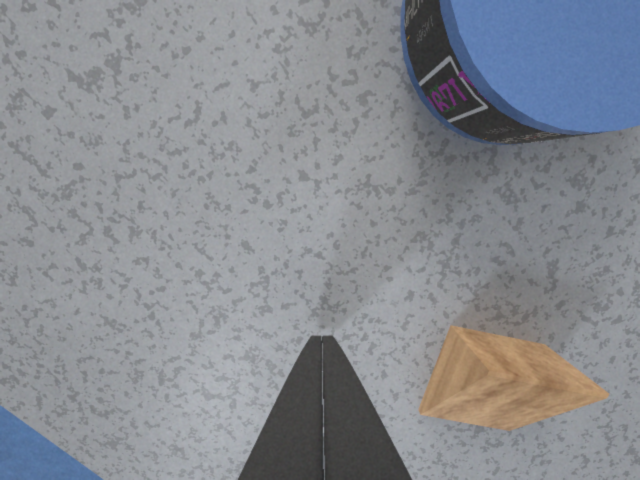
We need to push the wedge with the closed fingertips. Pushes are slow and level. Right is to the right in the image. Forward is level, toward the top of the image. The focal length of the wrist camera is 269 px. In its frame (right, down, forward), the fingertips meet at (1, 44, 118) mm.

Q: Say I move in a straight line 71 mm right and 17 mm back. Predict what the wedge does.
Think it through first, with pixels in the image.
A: The push goes from (321, 341) to (479, 373).
In the image, it goes mostly right.
The center of mass is at (497, 382). Projected to the push's height, it's at (491, 375).
The push's line passes through the center of mass.
Pushing right, through the center of mass, slides it with almost no turn.
Answer: It slides along with almost no turn.

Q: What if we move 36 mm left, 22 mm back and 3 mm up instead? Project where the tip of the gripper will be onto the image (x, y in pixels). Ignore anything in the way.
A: (241, 389)

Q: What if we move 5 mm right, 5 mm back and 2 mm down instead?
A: (332, 347)

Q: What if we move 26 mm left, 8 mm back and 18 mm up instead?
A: (254, 389)
